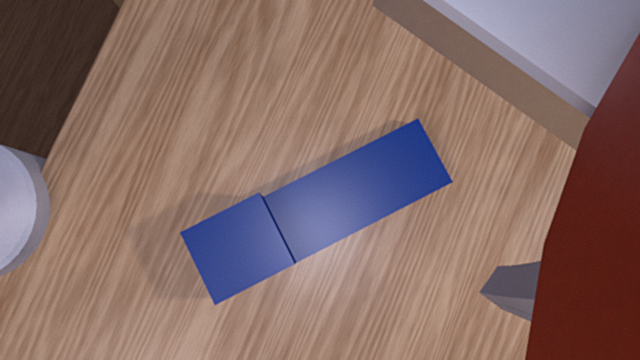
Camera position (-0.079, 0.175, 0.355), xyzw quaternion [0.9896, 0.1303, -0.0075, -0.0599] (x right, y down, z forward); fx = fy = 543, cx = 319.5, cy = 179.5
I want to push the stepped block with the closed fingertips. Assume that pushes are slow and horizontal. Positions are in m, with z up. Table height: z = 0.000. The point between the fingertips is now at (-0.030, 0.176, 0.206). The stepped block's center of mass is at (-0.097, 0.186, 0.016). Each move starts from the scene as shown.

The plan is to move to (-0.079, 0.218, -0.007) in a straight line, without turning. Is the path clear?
No

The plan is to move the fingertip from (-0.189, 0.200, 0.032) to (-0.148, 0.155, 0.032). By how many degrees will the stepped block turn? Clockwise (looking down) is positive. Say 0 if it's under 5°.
-10

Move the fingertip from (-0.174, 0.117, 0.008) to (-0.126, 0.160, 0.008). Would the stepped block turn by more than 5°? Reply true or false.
false

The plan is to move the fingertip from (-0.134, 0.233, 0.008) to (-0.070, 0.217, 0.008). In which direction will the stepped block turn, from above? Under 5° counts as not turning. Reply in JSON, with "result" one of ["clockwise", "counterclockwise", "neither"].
{"result": "clockwise"}

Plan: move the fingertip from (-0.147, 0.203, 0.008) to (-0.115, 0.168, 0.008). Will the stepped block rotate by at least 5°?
Yes

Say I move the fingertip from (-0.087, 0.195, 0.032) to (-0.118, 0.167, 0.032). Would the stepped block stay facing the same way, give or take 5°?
Yes

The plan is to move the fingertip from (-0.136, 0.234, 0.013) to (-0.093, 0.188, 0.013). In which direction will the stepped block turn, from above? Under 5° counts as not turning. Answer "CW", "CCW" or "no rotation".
CW

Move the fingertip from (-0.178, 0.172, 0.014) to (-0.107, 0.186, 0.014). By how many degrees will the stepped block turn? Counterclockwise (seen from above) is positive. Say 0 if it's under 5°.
14

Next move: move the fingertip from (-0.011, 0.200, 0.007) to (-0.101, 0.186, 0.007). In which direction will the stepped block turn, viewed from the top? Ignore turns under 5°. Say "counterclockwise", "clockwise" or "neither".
counterclockwise

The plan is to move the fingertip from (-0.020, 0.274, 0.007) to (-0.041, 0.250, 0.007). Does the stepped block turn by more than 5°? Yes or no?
No

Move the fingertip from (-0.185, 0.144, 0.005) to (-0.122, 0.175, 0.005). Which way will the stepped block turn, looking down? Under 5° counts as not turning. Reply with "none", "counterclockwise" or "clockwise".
none

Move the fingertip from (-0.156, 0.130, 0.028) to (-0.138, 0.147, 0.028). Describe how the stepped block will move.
It slides along with almost no turn.
